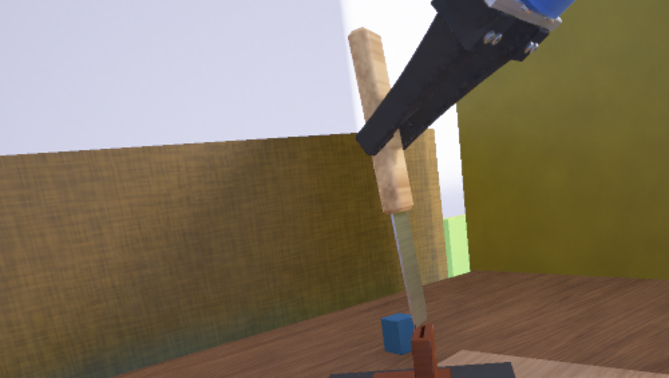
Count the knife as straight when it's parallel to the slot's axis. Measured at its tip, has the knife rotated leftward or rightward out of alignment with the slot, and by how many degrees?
Rightward, 5°
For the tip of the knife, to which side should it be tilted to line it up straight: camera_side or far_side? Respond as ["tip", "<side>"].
["tip", "far_side"]
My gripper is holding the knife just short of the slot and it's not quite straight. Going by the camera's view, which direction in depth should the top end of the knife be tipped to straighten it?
Toward the camera
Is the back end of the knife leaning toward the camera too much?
No
